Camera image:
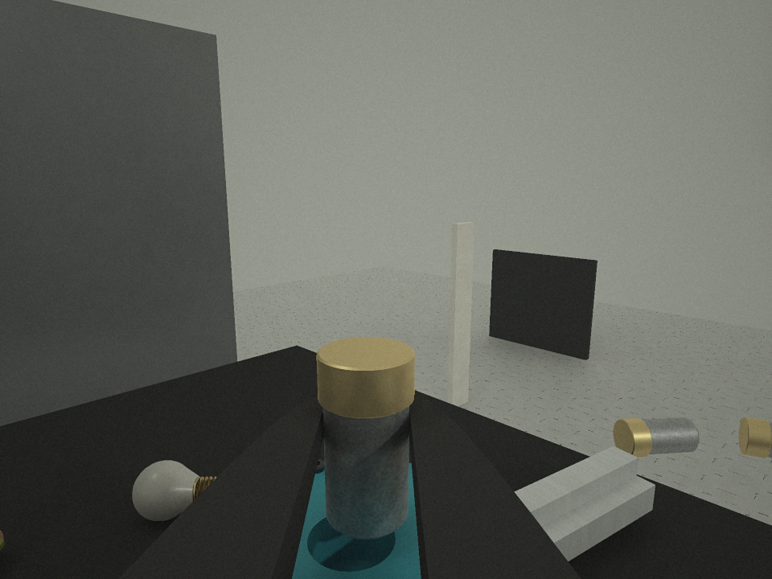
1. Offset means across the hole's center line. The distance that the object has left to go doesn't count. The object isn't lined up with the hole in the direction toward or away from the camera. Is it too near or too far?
Too far
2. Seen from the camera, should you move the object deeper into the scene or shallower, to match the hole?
Shallower
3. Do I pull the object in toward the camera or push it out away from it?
Pull it in toward the camera, 4.0 mm.
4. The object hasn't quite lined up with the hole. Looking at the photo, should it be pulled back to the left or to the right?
It should be pulled back to the left.
